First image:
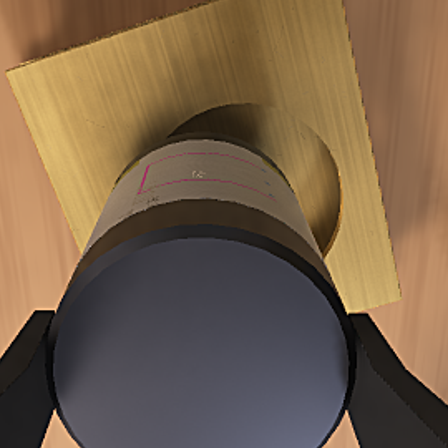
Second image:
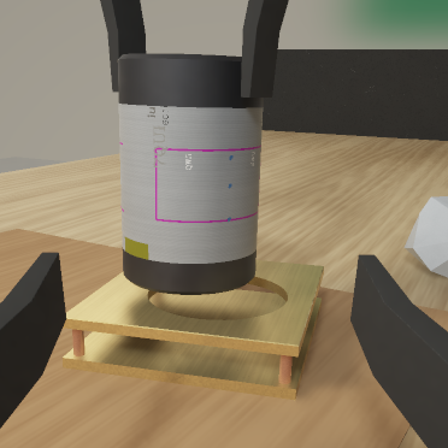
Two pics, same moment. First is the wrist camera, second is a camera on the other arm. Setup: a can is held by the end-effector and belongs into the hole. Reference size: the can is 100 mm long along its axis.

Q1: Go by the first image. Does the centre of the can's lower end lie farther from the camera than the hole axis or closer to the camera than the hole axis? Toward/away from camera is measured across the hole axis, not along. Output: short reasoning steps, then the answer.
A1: The first image: leading end at (202, 230), hole at (242, 208)
The second image: leading end at (189, 274), hole at (217, 293)
Let g be the gap along the axis, d the offset away from the first image's camera, and s the offset to the right in the first image
s ≈ -13.8 mm
In the first image it looks 4.7 mm out along the axis: 0.29 g + 0.95 d + 0.09 s = 4.7
In the second image it looks 8.9 mm out along the axis: 0.94 g - 0.3 d - 0.15 s = 8.9
Solving: g = 8.4 mm, d = 3.7 mm
Answer: farther
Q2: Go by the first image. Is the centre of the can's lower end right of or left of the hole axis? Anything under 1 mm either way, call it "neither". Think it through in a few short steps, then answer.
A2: Leading end at (202, 230), hole at (242, 208)
Gap along the axis ≈ 8.5 mm
Pushed straight in, it lands at (202, 222)
Its miss has a component of 40.6 px left
Scale that way ≈ 2.95 px/mm
Offset = 40.6 / 2.95 = 13.8 mm
Answer: left
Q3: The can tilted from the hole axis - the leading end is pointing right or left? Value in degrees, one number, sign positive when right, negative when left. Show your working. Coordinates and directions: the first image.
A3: Leading end at (202, 230)
50 mm back along its center line: (202, 287)
If it were straight, that would be at (202, 289)
The difference has a component of 0.1 px right
At about 3.75 px/mm, that's 0.1 / 3.75 = 0.0 mm
Its back end leans asin(0.0 / 50) = 0° that way
Answer: 0
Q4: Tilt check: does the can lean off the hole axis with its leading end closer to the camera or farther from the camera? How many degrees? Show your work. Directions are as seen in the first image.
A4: Leading end at (202, 230)
50 mm back along its center line: (202, 287)
If it were straight, that would be at (202, 289)
The difference has a component of 2.2 px closer to the camera
At about 3.47 px/mm, that's 2.2 / 3.47 = 0.6 mm
Its back end leans asin(0.6 / 50) = 1° that way, so its leading end points farther from the camera
Answer: farther, 1°
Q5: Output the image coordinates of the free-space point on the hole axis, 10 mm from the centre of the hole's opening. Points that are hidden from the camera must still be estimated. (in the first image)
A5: (243, 217)
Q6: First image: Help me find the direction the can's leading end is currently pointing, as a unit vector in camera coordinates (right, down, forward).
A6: [-0.02, -0.45, 0.89]
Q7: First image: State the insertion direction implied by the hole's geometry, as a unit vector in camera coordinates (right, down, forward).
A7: [-0.02, -0.46, 0.89]
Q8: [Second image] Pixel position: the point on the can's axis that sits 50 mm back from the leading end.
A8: (190, 171)
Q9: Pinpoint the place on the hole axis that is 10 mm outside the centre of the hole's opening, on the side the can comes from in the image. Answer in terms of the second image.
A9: (218, 274)
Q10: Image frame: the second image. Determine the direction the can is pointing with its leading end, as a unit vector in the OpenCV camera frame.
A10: [-0.03, 0.95, 0.31]
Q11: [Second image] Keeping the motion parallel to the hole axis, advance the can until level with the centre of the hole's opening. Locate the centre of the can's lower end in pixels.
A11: (189, 291)
